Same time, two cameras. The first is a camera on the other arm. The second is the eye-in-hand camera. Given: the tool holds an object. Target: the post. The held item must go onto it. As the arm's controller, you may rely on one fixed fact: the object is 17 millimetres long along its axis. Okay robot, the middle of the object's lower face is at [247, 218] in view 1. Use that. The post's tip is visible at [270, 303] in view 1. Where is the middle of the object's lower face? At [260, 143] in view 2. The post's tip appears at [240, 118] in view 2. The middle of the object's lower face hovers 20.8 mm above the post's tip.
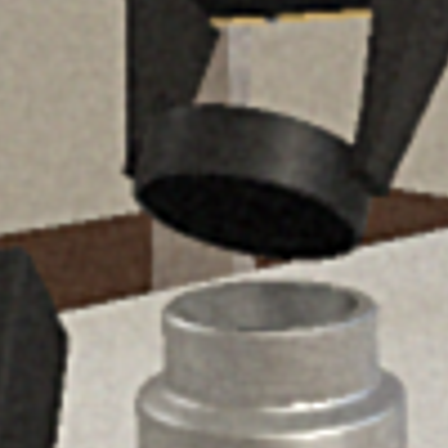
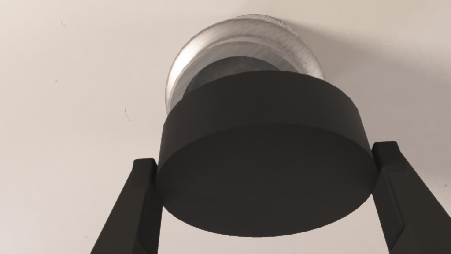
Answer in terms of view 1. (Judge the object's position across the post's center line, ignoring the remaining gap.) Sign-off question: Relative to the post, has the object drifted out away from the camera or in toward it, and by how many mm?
Out away from the camera, 5.7 mm

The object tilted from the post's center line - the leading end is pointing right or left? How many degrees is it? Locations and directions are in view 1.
12.8° left

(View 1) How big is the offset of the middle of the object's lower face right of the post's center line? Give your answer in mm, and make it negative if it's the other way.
-5.5

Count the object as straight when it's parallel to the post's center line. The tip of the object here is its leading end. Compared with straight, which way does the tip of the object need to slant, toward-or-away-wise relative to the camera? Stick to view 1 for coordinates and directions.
Away from the camera
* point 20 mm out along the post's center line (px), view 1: [269, 225]
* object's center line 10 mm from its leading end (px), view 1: [255, 183]
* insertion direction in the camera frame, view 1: [0.01, 0.99, 0.12]
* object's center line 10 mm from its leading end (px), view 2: [262, 170]
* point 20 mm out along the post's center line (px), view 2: [235, 136]
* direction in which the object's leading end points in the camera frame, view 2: [-0.01, -0.77, 0.64]
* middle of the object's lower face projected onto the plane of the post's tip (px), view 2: [262, 123]
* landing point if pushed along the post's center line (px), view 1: [248, 298]

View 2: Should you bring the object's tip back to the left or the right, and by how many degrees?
The right, 10.4°

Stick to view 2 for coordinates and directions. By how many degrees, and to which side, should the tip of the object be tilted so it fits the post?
10.4° to the right

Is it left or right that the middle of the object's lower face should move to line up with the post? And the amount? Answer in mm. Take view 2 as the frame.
7.9 mm left
